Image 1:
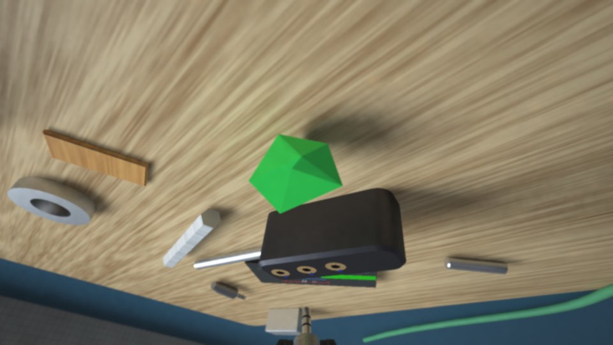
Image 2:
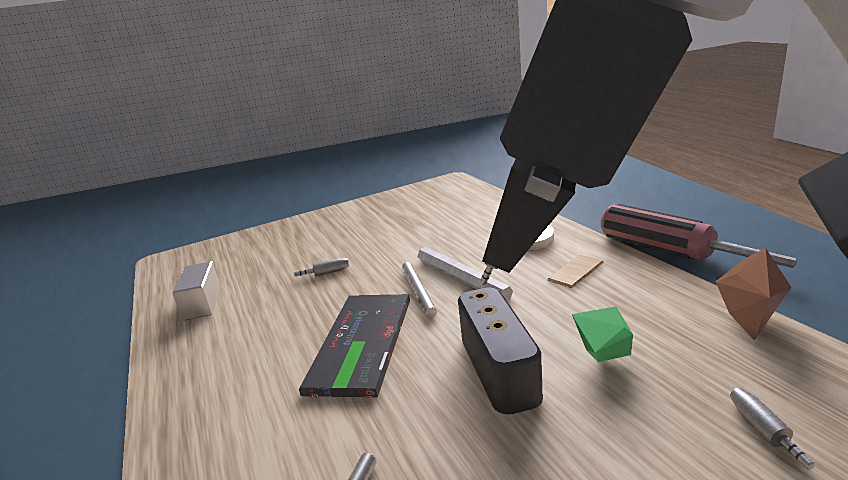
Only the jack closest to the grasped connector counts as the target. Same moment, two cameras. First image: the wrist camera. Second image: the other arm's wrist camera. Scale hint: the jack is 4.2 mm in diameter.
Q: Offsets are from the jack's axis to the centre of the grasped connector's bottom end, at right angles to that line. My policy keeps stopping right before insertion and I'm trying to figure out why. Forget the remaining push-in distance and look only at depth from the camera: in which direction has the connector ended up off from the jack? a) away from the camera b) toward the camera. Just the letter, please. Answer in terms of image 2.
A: b

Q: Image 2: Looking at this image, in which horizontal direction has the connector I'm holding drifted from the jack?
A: To the left.

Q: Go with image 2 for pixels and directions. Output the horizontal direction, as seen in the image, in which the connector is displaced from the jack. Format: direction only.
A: left

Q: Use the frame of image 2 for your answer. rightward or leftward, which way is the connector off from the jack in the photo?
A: leftward

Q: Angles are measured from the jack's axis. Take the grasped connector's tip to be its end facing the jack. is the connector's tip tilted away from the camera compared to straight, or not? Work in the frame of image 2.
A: yes

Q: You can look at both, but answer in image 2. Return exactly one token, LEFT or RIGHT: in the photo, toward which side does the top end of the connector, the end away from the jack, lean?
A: RIGHT

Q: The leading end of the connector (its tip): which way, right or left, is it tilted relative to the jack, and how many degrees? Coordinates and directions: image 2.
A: Left, 23.3°

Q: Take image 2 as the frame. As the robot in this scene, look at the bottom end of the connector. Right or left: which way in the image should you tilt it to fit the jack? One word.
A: right
